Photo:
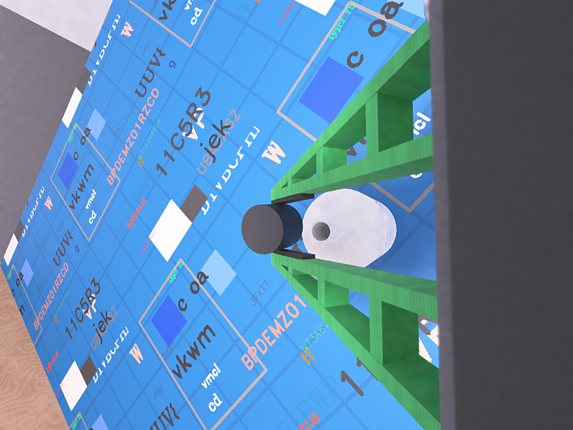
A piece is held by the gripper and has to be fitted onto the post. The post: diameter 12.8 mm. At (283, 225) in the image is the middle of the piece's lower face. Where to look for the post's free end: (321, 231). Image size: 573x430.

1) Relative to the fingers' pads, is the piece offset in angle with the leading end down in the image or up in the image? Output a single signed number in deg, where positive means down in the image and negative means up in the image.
-4.9
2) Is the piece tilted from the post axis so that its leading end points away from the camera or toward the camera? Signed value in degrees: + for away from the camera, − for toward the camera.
-2.1
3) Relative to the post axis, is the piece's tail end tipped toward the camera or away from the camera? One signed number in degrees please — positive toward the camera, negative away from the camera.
-2.1
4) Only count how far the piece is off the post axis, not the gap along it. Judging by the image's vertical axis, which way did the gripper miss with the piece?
Up
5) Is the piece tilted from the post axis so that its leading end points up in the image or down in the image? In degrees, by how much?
4.9° up
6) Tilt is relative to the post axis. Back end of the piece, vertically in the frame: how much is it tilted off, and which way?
4.9°, down
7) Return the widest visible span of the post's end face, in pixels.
23
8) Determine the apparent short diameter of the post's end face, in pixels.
22
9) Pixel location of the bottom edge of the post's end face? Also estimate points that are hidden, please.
(321, 243)
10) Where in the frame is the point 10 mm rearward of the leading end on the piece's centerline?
(270, 227)
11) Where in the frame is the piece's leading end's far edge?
(265, 226)
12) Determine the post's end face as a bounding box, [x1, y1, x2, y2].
[310, 219, 332, 243]
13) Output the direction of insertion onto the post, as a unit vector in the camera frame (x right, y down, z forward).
[0.45, 0.03, 0.89]
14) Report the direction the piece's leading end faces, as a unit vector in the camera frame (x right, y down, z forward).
[0.48, -0.05, 0.88]
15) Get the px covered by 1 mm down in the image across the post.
1.8
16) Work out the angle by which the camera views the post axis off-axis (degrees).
19.7
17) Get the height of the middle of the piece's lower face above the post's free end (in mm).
44
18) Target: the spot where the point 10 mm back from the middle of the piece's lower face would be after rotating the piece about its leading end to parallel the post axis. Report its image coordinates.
(271, 225)
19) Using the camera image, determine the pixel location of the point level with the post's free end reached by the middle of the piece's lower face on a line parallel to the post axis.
(319, 225)
